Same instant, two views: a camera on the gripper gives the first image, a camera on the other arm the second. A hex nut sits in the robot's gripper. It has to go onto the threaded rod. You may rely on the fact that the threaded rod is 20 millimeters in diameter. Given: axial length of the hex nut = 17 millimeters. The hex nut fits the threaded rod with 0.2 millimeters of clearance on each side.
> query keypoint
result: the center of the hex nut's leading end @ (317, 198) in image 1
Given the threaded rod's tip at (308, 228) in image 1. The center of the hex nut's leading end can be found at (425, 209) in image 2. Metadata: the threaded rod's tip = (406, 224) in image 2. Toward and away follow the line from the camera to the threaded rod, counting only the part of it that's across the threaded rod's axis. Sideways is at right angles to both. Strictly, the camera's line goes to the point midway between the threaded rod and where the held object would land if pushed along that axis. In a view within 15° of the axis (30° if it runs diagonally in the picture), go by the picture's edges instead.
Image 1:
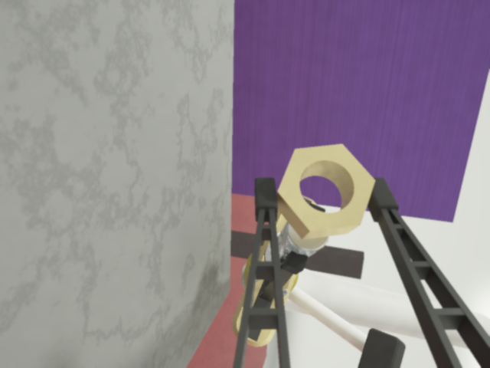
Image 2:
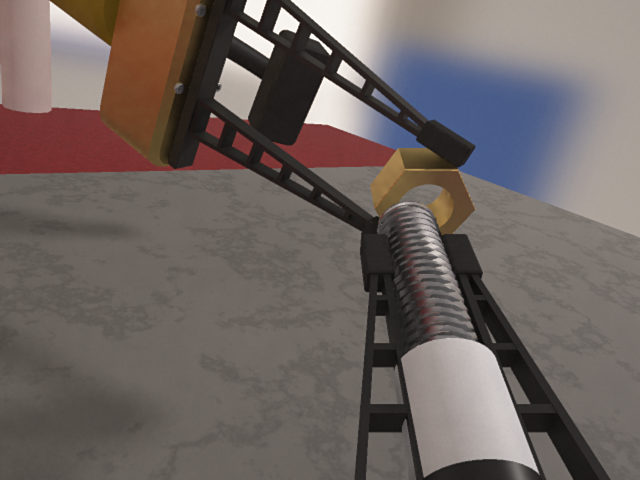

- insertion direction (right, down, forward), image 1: [-0.02, 0.31, 0.95]
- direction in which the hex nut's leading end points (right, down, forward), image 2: [0.00, 0.60, -0.80]
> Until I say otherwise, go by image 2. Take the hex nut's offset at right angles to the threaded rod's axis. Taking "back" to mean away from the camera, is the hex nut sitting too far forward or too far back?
too far back
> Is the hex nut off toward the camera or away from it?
away
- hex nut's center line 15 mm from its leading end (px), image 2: (418, 188)
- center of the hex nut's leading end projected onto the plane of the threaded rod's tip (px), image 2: (432, 231)
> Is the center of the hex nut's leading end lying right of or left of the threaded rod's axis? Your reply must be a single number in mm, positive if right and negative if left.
8
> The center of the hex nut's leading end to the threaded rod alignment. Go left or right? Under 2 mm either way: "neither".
left
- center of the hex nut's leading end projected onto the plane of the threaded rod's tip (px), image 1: (310, 207)
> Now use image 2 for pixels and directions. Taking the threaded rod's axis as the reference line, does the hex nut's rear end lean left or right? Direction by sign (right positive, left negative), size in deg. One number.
0
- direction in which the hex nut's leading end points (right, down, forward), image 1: [-0.02, 0.31, 0.95]
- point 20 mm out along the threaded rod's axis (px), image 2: (398, 194)
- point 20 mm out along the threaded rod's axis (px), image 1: (318, 218)
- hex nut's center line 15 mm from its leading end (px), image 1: (325, 187)
